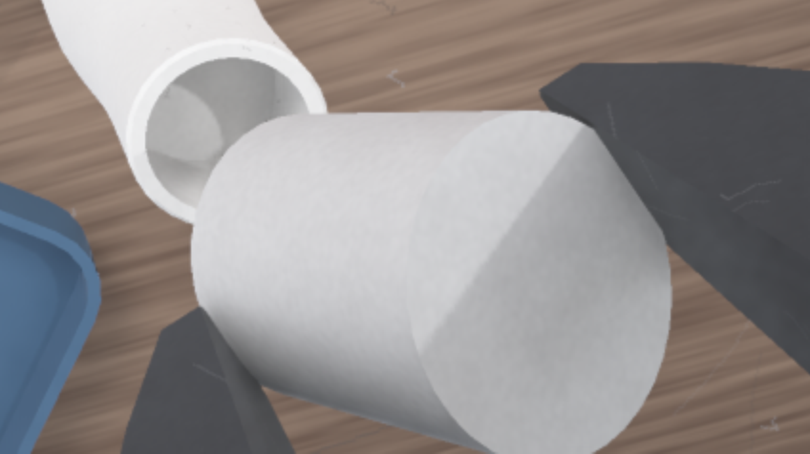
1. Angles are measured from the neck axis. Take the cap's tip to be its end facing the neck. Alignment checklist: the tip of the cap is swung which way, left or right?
left
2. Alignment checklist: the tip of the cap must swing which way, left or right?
right
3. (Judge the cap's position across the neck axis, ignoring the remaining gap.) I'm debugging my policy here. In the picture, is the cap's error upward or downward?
Downward
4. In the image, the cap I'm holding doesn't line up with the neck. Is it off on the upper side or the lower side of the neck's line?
lower
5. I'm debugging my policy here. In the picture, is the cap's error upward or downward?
Downward
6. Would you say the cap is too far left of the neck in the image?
No
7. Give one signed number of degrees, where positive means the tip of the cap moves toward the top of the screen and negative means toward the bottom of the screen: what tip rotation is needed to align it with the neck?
20
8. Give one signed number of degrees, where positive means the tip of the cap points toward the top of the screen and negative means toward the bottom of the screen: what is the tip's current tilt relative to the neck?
-20
